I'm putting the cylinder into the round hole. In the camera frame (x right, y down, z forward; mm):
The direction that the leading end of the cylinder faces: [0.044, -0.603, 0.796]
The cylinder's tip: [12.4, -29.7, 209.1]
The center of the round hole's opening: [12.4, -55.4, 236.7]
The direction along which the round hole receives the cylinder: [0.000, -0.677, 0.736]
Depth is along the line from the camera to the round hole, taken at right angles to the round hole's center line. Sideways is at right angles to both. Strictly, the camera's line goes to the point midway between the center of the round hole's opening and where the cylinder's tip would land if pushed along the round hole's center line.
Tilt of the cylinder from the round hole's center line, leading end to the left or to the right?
Right
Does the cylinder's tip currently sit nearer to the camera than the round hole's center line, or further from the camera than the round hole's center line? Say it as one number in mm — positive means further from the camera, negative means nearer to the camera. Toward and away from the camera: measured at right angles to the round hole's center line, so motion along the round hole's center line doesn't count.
+0.2
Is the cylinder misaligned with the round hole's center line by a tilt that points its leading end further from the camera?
Yes
